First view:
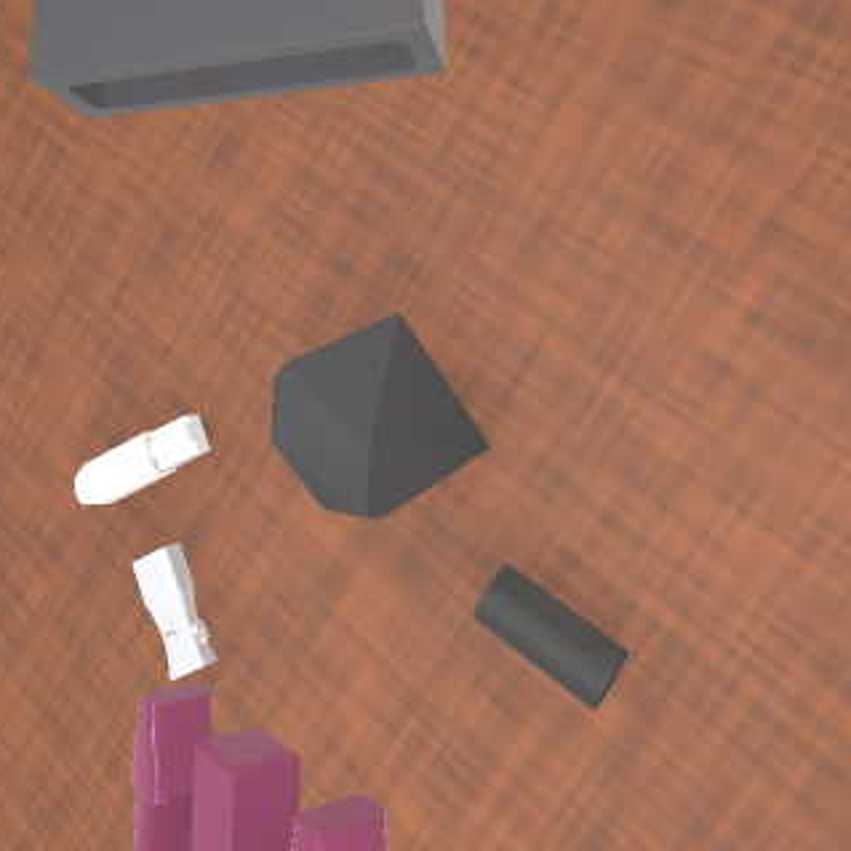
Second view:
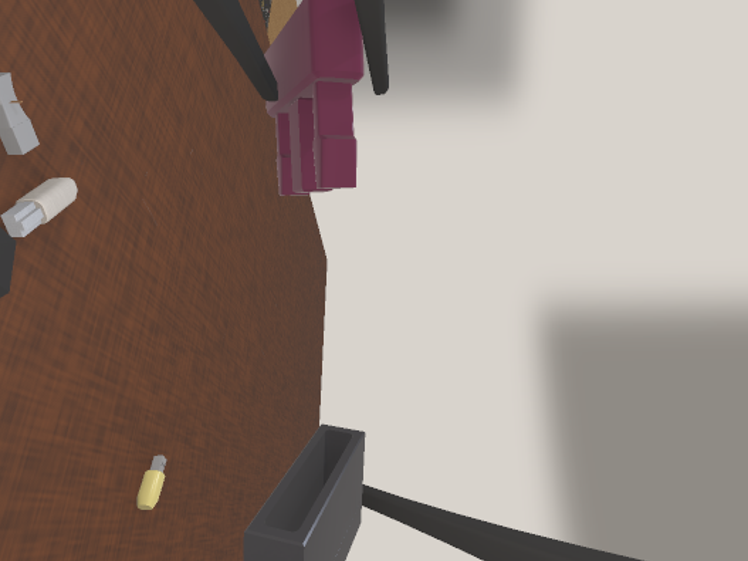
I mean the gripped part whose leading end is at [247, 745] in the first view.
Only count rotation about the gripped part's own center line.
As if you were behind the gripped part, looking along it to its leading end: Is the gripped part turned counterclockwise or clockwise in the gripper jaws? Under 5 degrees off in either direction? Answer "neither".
Counterclockwise
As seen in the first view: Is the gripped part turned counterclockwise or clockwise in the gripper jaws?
Clockwise
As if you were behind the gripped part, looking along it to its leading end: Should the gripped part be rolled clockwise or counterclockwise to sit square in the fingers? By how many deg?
Clockwise, 30 degrees
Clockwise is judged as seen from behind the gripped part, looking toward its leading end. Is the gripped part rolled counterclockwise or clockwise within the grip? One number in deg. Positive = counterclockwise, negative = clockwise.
30
